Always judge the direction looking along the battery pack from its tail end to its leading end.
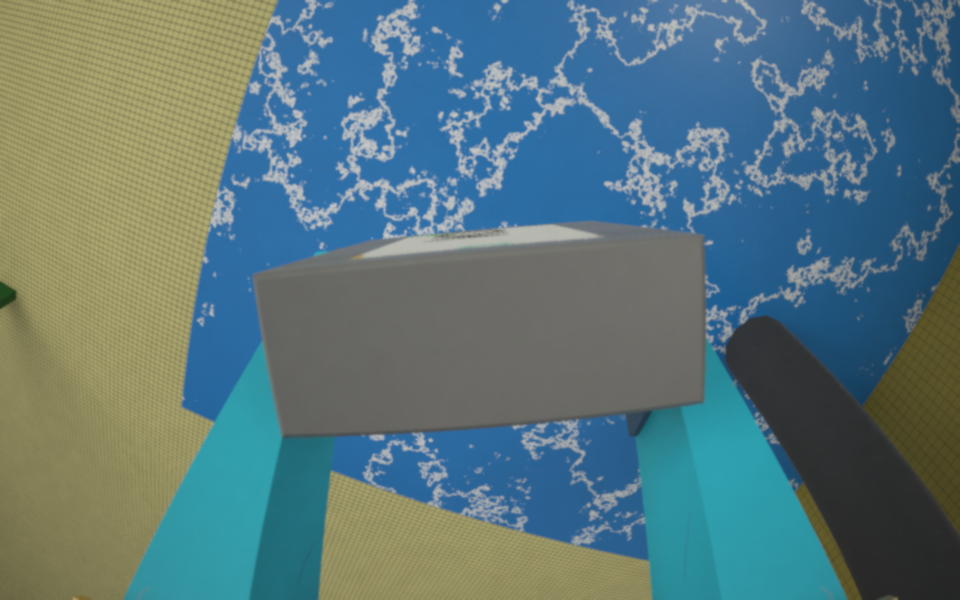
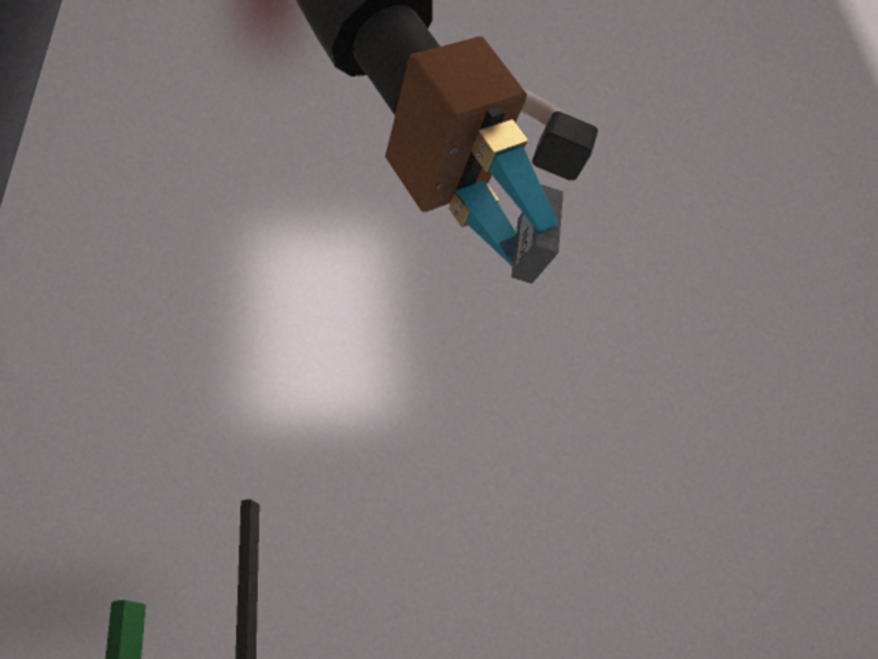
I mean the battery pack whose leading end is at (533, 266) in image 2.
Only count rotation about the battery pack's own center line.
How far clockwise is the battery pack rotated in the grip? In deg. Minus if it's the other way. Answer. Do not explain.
-5.0

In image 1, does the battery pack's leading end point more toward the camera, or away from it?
Away
